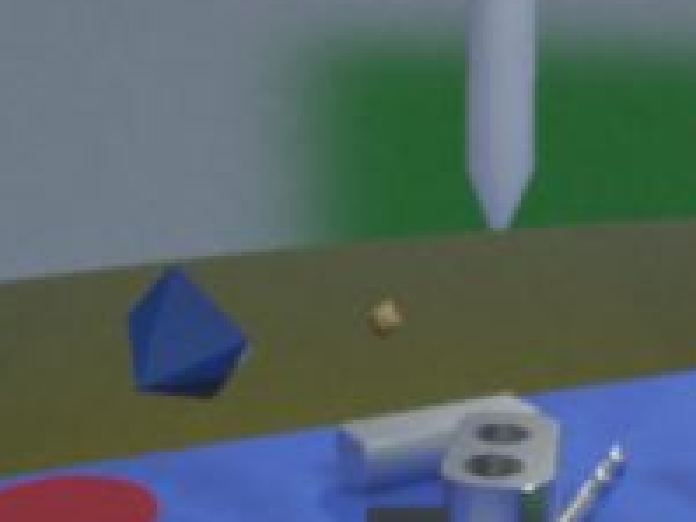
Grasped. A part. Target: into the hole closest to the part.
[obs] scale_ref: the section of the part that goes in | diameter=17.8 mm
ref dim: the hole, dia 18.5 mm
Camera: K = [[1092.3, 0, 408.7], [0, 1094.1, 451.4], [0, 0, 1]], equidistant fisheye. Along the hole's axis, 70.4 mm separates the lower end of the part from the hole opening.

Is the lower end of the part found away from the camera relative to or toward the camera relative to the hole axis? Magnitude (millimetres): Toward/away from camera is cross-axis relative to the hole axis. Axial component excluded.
Unclear from this view: somewhere between 9.0 mm toward and 2.0 mm away. I'd look again from closer, or from another side.
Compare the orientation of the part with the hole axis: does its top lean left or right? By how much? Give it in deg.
0 degrees
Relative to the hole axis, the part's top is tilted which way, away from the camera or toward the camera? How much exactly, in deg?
0 degrees
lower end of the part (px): x=498, y=228
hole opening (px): x=493, y=465
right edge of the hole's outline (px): x=524, y=466
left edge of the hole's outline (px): x=462, y=465
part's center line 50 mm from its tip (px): x=501, y=46
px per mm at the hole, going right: 3.4
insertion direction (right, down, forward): [0.00, 0.93, 0.37]
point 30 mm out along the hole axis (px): x=496, y=368
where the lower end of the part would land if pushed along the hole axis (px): x=493, y=466
